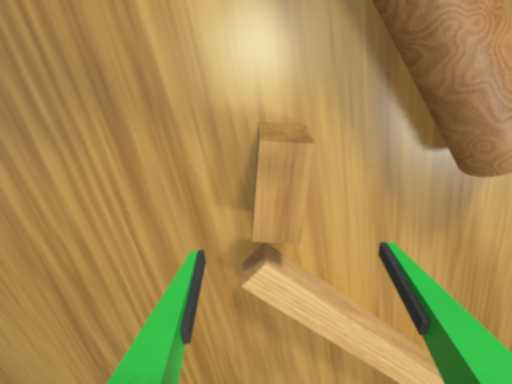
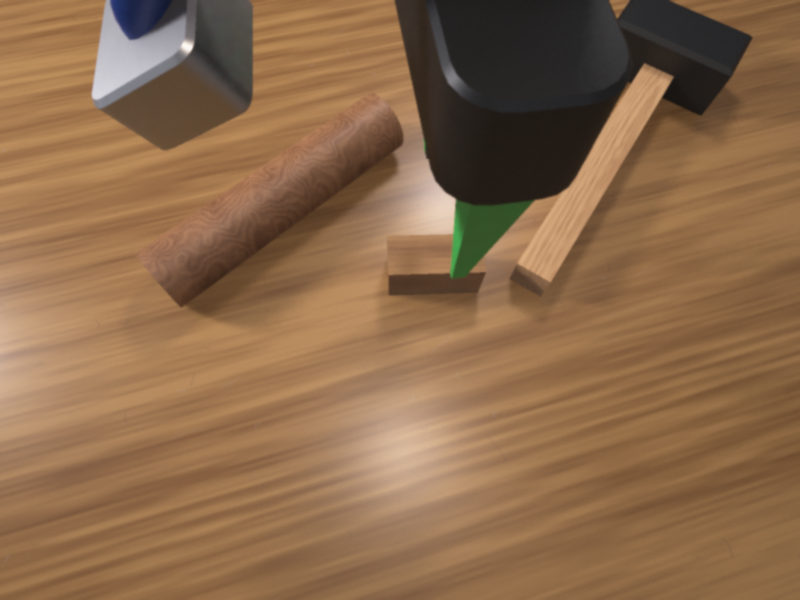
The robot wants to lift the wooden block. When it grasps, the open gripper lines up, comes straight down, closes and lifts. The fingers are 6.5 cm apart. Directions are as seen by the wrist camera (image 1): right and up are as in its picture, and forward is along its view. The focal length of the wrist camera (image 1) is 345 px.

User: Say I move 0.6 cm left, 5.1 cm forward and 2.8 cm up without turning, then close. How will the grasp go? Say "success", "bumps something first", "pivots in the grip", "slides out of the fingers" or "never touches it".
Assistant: success
